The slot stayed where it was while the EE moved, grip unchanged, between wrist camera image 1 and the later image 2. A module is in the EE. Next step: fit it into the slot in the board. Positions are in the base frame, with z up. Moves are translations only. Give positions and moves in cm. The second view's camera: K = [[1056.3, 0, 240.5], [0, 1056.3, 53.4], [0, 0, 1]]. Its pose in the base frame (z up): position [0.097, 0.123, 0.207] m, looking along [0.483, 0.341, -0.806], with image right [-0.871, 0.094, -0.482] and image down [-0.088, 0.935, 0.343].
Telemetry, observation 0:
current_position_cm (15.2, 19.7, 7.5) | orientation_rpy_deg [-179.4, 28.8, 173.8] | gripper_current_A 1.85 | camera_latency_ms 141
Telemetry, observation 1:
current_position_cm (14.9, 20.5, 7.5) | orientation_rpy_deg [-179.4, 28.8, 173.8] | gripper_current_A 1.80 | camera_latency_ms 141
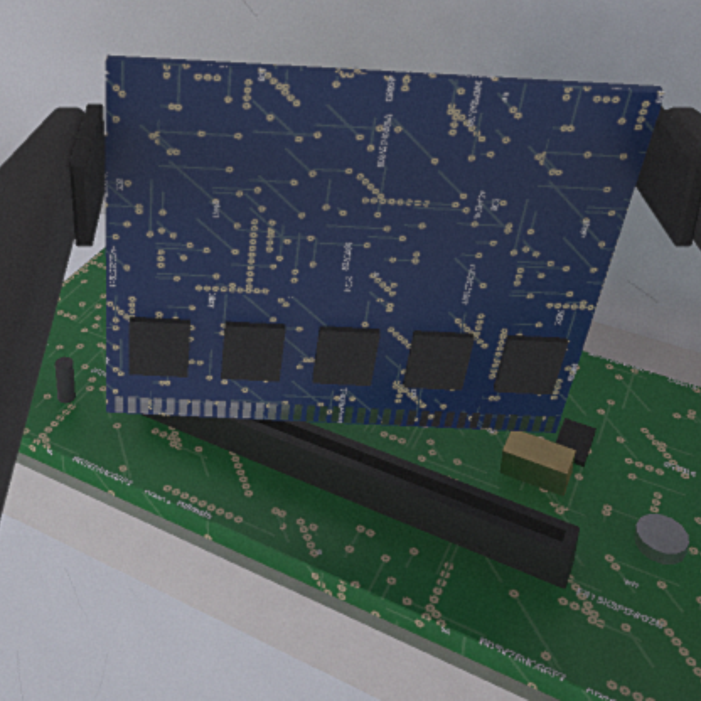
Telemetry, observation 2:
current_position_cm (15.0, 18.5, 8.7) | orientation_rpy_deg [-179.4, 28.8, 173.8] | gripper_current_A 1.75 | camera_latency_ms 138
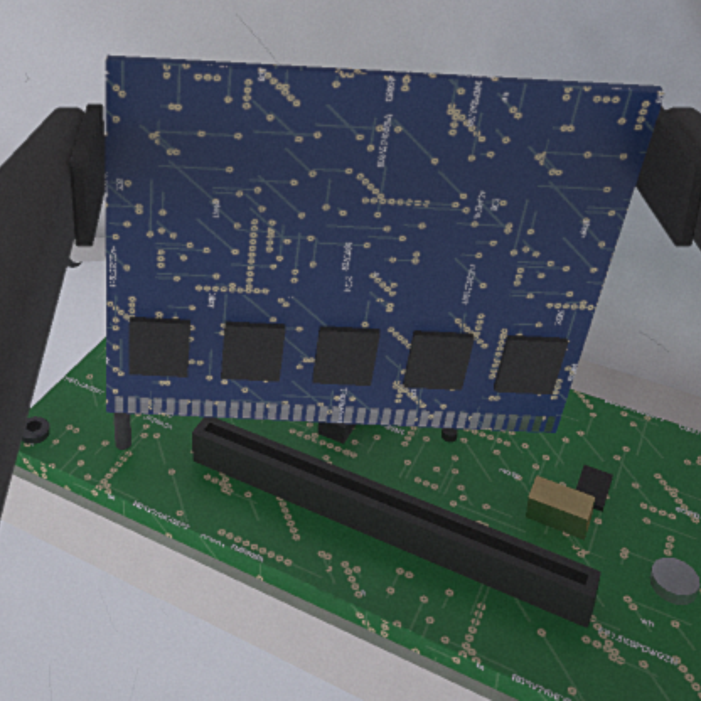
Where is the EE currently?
(15.0, 18.5, 8.7)
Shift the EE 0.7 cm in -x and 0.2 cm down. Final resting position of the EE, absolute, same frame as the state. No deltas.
(14.3, 18.5, 8.5)
